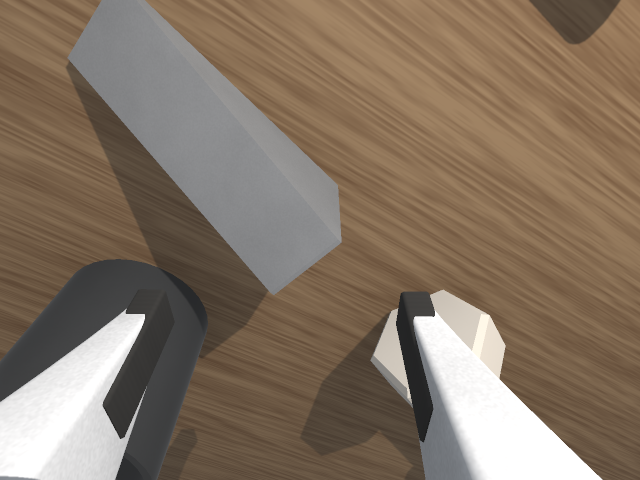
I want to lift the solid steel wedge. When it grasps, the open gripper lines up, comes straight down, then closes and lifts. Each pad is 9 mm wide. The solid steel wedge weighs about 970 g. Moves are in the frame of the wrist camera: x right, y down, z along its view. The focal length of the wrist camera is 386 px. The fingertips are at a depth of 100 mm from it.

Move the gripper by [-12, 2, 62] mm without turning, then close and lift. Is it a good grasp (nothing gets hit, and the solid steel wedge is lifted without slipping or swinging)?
No
